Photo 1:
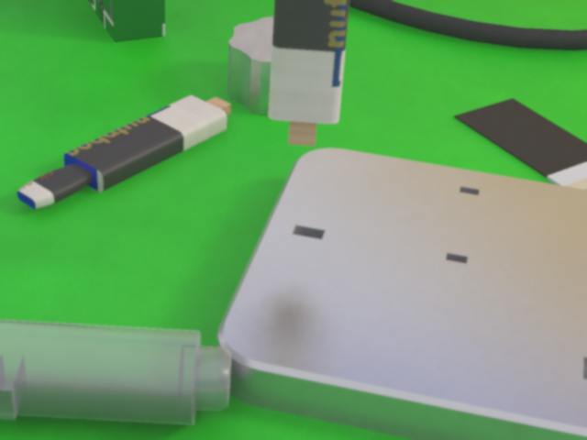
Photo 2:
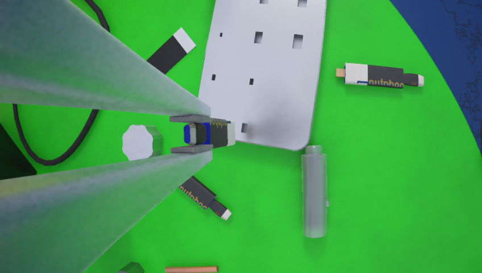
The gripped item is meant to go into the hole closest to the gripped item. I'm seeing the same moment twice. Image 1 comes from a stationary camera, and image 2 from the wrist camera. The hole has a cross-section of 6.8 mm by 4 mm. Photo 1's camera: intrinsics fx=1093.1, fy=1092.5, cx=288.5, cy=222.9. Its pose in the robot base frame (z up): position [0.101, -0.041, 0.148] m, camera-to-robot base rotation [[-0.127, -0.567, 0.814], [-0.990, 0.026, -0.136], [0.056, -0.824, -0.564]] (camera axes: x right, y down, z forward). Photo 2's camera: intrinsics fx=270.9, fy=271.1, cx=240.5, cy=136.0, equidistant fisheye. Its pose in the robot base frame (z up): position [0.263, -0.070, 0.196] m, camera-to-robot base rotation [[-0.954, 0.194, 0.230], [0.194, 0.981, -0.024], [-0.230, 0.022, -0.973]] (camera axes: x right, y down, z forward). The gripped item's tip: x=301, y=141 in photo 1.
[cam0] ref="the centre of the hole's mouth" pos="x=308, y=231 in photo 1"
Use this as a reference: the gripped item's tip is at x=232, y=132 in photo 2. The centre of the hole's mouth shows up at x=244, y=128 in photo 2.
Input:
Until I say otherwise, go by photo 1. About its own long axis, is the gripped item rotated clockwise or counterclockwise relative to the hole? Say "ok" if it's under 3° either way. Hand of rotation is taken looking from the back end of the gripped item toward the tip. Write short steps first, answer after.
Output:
Across its tip, its midline runs from x=288, y=141 to x=315, y=142
Matched to the hole, that would run from x=288, y=139 to x=314, y=144
So it's rolled about 11° counterclockwise
Answer: Counterclockwise

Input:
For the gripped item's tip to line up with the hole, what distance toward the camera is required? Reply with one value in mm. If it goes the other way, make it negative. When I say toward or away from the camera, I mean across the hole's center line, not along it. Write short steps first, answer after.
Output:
Photo 1: tip at x=301, y=141, hole at x=308, y=231
Photo 2: tip at x=232, y=132, hole at x=244, y=128
Let g be the gap along the axis, d the offset away from photo 1's camera, and s the offset to the right in photo 1
s ≈ -3.1 mm
In photo 1 it looks 19.6 mm out along the axis: 0.82 g + 0.57 d = 19.6
In photo 2 it looks 7.3 mm out along the axis: 0.22 g + 0.97 d + 0.06 s = 7.3
Solving: g = 22.0 mm, d = 2.7 mm
Answer: 2.7

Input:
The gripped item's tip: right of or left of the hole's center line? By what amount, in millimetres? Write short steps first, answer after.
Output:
Tip at x=301, y=141, hole at x=308, y=231
Gap along the axis ≈ 22.0 mm
Pushed straight in, it lands at x=295, y=223
Its miss has a component of 13.4 px left
Scale that way ≈ 4.31 px/mm
Offset = 13.4 / 4.31 = 3.1 mm
Answer: 3.1 mm left
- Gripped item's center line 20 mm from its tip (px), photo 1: x=307, y=60
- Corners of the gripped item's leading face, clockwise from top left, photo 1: x=288, y=137, x=315, y=139, x=315, y=146, x=288, y=144
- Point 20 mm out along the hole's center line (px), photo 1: x=314, y=157
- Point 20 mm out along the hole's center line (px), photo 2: x=237, y=127
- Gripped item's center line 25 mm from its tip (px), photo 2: x=221, y=133
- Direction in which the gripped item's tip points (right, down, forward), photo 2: [0.23, -0.02, 0.97]
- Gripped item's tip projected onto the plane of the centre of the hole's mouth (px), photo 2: x=240, y=132

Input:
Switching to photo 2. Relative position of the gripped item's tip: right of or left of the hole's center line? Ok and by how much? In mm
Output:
2.7 mm left

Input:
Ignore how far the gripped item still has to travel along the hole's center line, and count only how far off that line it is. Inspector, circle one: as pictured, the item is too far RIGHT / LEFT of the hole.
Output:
Left
